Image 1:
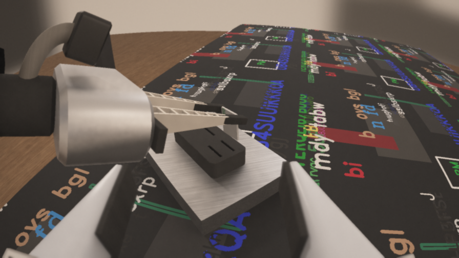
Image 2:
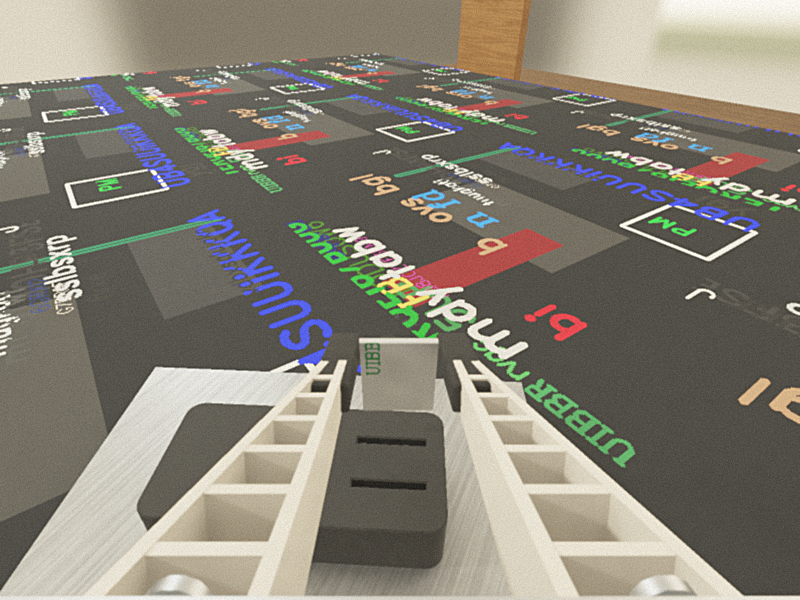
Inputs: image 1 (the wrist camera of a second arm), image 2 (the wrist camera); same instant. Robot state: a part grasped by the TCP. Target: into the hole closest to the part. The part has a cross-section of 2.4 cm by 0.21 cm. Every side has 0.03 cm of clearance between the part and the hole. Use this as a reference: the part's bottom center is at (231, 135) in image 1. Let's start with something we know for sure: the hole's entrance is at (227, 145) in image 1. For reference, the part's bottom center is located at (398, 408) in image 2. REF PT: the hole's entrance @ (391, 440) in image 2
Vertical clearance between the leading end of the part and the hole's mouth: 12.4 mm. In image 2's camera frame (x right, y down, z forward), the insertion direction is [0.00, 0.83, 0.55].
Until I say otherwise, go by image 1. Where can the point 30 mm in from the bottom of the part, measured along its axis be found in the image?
(229, 112)

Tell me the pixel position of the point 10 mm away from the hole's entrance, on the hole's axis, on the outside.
(227, 138)

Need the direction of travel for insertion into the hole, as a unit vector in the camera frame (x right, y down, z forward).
[0.01, 0.85, 0.53]

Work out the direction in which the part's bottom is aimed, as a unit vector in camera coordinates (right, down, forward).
[0.06, 0.83, 0.56]

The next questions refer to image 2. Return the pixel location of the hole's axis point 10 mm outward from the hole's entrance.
(391, 421)

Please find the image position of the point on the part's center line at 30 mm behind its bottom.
(398, 345)

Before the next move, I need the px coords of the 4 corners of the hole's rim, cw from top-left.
(357, 436), (426, 439), (426, 445), (356, 442)

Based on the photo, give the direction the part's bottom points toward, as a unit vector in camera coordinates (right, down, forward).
[0.00, 0.80, 0.61]

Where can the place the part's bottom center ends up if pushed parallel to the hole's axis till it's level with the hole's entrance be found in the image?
(397, 432)

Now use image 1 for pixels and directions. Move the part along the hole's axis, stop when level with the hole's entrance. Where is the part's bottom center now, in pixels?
(231, 145)

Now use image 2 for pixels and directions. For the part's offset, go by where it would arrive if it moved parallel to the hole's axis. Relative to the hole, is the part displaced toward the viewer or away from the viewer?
Away from the viewer

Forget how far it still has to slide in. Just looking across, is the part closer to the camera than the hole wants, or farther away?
farther away

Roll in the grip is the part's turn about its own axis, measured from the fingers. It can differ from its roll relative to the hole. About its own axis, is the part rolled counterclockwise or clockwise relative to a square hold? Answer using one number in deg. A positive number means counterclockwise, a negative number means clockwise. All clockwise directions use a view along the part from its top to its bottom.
0

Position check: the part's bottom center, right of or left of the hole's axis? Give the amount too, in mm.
Right, 2.1 mm

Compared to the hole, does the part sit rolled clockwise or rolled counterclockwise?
Counterclockwise

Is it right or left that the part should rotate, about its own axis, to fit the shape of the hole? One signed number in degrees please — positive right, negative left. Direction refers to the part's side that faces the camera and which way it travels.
-3

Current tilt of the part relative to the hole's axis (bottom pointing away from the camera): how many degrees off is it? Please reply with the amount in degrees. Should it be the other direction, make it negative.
4

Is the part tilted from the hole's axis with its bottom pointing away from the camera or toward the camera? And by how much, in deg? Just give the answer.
Away, 4°
